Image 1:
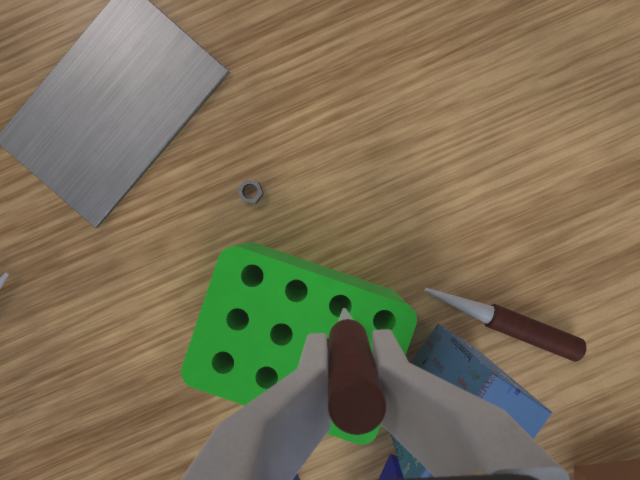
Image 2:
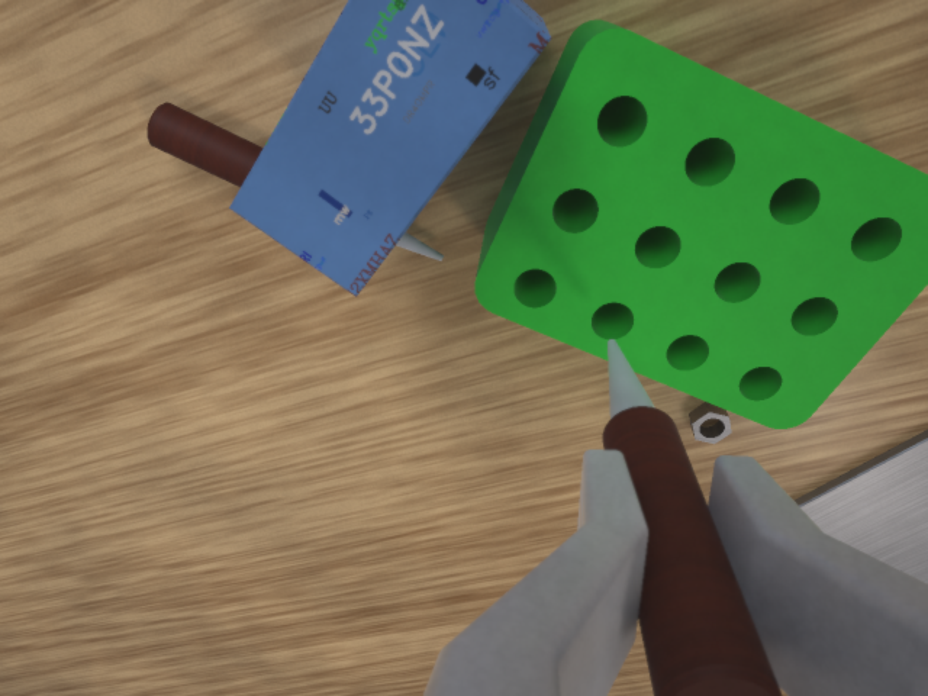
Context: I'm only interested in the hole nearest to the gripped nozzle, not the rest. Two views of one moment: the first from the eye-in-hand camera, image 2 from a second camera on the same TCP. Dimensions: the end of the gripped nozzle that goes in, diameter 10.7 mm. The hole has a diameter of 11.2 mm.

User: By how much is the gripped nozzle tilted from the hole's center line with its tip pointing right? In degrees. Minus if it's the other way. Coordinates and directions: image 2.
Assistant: -2

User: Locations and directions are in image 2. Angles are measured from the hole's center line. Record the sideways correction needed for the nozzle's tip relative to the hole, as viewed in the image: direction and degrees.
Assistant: Right, 2°

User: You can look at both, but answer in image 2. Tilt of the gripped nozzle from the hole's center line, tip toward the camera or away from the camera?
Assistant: Away

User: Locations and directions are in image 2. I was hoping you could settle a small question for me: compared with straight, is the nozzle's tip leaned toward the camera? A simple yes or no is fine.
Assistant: No
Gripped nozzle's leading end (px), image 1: [344, 310]
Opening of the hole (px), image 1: [340, 306]
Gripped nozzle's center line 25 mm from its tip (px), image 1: [346, 325]
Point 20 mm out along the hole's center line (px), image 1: [341, 314]
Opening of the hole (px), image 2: [612, 321]
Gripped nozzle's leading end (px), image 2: [611, 342]
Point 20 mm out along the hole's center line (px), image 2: [622, 359]
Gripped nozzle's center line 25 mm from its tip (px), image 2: [627, 394]
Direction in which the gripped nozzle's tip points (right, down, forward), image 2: [0.08, -0.45, 0.89]
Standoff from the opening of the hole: 11.5 mm
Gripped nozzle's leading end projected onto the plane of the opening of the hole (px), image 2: [606, 321]
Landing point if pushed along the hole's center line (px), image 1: [343, 305]
